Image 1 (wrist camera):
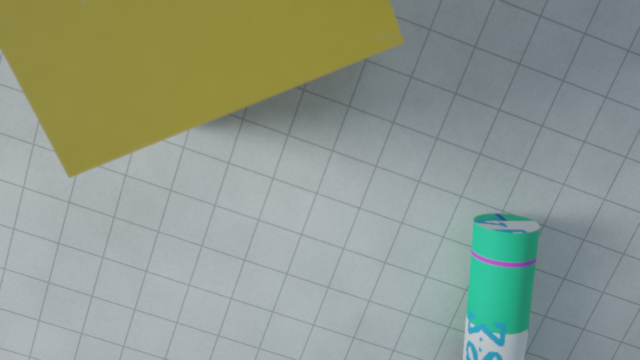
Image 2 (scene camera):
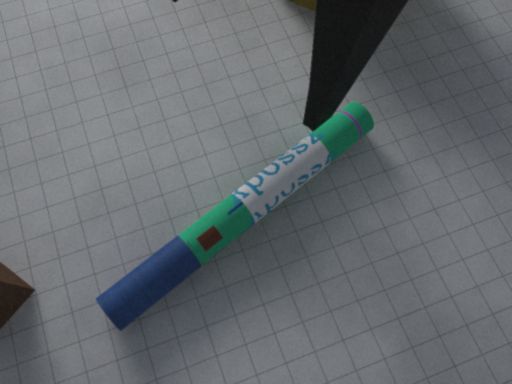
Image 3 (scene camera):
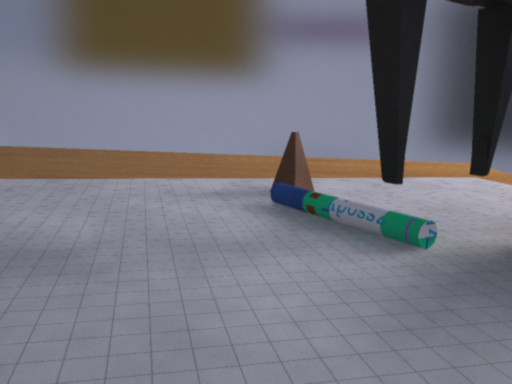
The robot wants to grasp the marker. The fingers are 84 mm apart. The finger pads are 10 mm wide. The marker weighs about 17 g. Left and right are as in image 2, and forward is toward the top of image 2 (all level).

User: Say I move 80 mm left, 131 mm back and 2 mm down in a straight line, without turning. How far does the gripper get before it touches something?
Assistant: About 141 mm
